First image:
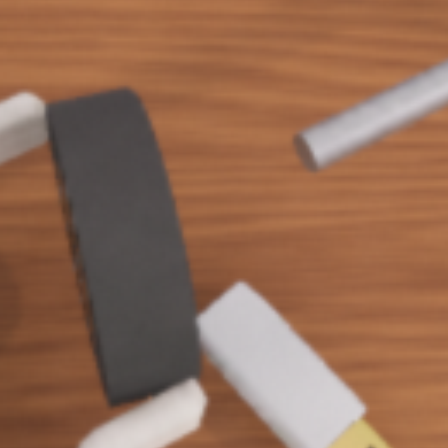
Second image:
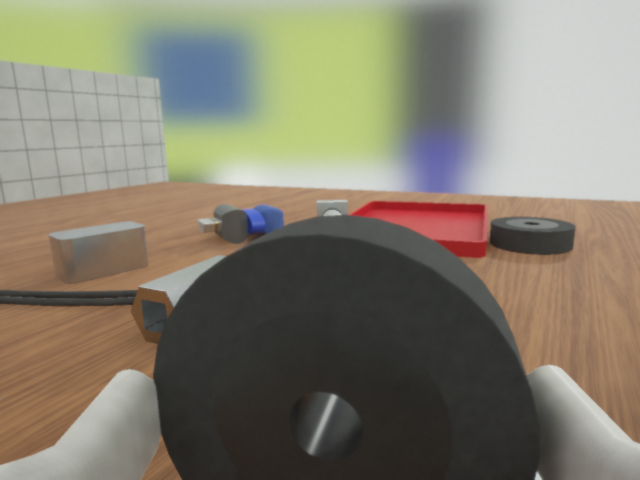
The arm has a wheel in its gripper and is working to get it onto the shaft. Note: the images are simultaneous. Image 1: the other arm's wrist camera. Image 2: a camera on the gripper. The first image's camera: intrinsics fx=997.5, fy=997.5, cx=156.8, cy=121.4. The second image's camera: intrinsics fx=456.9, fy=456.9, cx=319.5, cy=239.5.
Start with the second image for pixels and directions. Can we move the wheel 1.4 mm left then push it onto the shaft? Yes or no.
No. Swing the wheel's back end 14° right, pivoting on its leading end. Then make that move, and slide it straight on.
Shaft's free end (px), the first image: (305, 153)
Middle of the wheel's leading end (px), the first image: (161, 234)
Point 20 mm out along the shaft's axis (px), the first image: (212, 199)
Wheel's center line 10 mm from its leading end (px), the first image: (107, 246)
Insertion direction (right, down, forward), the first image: [0.88, -0.41, 0.24]
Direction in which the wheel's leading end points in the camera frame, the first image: [0.97, -0.20, 0.14]
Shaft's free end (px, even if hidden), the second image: (336, 301)
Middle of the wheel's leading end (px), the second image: (348, 371)
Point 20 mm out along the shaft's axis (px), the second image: (338, 339)
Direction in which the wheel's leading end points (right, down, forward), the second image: [0.26, -0.22, 0.94]
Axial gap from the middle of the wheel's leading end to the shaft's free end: 31.4 mm
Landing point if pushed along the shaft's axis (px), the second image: (342, 303)
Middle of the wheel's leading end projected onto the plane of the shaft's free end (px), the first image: (308, 160)
